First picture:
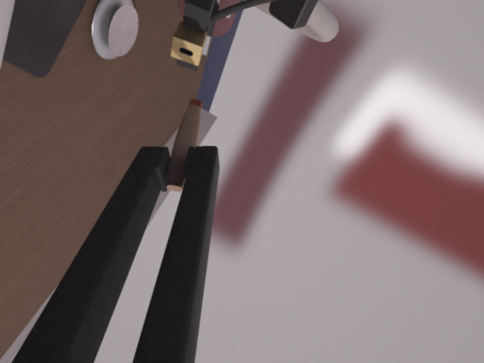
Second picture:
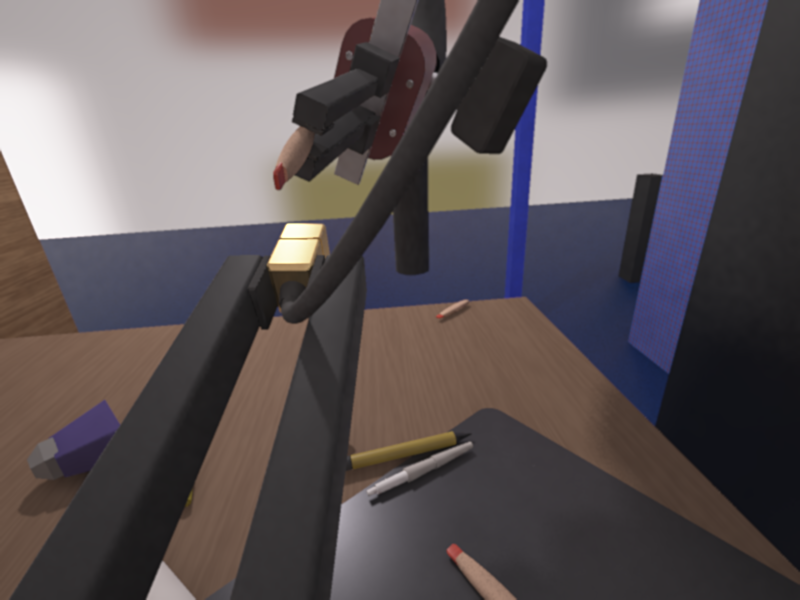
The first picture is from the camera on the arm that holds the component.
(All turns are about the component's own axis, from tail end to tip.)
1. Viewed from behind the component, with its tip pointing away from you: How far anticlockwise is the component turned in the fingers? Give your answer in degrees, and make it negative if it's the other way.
-19

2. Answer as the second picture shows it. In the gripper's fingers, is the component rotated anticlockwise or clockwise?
anticlockwise

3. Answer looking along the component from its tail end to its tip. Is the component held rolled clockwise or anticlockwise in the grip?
clockwise
